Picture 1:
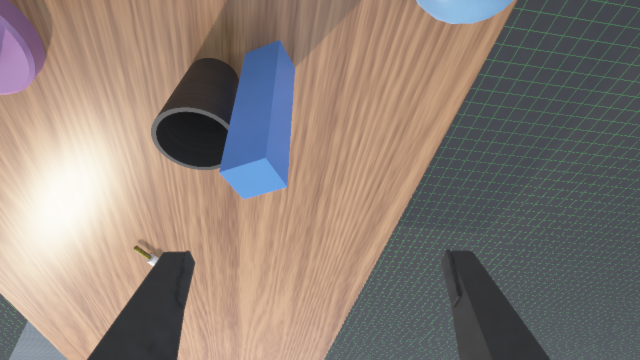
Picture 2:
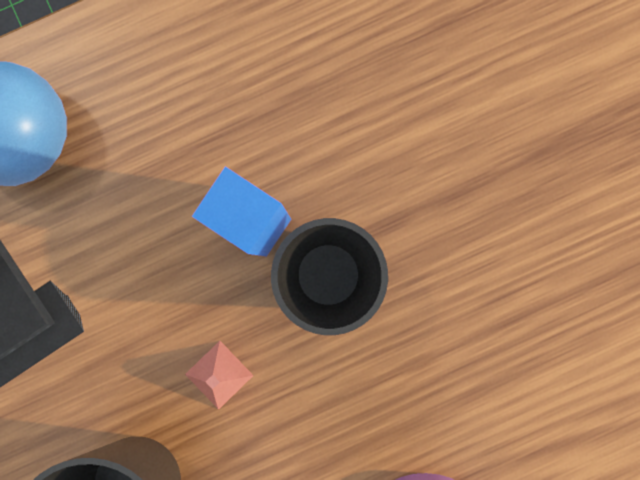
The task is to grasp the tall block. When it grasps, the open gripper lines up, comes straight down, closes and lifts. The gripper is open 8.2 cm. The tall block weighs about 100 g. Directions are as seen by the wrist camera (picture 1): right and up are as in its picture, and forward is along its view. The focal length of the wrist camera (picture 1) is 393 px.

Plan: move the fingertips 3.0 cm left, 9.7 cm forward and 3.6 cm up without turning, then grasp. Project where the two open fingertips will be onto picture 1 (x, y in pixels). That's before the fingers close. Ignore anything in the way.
(194, 160) and (337, 160)

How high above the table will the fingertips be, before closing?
12.9 cm

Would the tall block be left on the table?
Yes.
